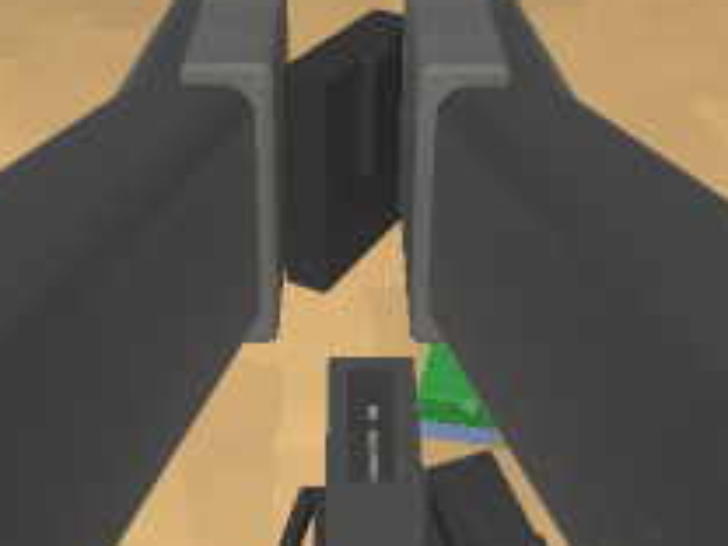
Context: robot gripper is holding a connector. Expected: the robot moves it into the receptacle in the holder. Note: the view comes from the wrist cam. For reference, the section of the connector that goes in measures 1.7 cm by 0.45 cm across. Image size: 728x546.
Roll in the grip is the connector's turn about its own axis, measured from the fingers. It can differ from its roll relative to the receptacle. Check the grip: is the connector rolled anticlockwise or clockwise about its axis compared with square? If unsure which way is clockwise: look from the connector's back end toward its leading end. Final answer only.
Clockwise

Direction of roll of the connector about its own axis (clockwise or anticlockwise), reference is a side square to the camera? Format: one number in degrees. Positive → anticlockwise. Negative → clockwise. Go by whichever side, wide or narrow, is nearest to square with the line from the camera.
-29

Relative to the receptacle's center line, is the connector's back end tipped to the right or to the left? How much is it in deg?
Right, 1°

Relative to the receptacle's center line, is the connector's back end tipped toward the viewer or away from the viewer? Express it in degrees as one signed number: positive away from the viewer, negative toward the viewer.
1

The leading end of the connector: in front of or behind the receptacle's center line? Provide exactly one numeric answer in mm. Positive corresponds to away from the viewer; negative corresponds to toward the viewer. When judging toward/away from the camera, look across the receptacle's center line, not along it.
-0.6

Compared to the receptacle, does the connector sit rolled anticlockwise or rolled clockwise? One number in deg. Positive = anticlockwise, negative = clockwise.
-29

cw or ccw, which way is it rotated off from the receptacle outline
cw

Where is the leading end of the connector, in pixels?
(349, 247)

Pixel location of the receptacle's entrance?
(373, 421)

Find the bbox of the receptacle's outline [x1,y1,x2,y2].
[348, 368, 401, 481]

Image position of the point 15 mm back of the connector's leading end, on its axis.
(350, 107)

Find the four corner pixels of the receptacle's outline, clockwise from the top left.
(348, 369), (394, 368), (401, 481), (348, 481)

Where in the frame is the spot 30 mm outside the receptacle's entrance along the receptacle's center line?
(373, 171)

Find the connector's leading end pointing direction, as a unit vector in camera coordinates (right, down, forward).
[-0.01, 0.90, 0.43]

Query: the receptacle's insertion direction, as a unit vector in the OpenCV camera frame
[0.01, 0.90, 0.43]

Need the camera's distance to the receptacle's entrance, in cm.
12.9 cm

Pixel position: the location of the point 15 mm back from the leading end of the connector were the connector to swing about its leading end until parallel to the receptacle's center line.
(348, 107)

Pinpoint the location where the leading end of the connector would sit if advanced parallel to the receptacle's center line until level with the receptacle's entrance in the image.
(351, 425)
